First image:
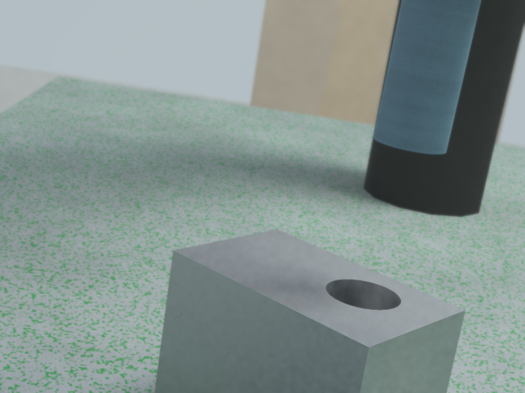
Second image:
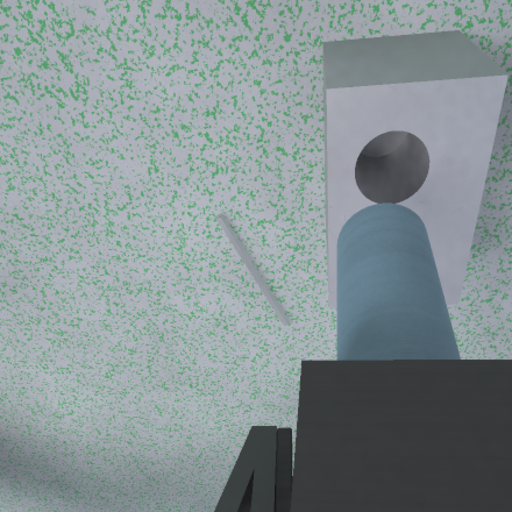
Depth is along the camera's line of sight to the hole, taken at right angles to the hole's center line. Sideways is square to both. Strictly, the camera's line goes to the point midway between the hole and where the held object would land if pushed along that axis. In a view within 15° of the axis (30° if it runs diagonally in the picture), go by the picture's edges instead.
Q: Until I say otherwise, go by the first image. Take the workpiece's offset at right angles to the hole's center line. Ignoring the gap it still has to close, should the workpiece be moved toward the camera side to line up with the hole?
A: Yes
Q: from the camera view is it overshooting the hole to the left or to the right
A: to the right
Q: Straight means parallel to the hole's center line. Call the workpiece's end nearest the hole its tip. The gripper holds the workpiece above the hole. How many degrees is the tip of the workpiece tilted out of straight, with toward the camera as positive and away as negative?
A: +1.9°
